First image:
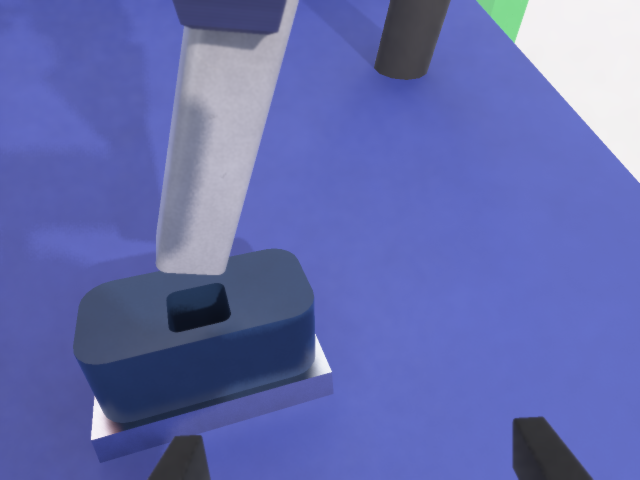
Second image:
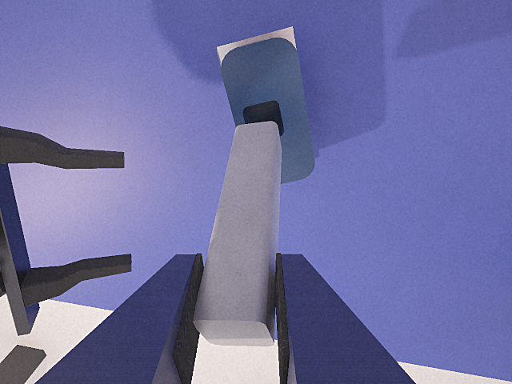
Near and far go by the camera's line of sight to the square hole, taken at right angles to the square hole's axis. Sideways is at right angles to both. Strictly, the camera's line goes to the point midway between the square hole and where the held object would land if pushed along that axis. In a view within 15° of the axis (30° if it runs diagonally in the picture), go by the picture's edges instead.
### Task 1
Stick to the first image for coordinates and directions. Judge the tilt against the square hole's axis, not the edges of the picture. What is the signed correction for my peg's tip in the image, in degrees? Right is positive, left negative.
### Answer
17°
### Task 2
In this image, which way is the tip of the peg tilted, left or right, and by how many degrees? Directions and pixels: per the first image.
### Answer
Left, 17 degrees
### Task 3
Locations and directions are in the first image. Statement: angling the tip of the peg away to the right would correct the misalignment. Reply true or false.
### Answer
true
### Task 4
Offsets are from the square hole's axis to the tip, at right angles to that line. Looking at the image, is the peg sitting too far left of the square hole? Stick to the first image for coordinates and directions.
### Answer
No
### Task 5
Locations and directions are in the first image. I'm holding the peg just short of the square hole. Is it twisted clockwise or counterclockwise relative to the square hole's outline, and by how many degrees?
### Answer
Clockwise, 3 degrees.
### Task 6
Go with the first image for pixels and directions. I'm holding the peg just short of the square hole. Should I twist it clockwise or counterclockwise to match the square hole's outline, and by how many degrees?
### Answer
Counterclockwise, 3 degrees.
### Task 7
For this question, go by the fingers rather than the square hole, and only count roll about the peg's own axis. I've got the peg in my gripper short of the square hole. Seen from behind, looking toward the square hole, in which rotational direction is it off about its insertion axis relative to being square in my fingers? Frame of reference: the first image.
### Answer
Counter-clockwise
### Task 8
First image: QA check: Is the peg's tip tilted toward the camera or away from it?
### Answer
The tip is tilted 9° away from the camera.
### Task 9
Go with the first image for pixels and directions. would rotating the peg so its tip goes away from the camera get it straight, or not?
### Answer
no
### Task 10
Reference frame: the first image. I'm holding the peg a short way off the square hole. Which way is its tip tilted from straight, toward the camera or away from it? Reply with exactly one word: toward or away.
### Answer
away
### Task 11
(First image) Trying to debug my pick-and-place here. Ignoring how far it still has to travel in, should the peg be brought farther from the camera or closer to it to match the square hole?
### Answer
Farther
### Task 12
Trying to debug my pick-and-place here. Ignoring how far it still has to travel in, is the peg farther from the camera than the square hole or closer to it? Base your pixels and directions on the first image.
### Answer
Closer
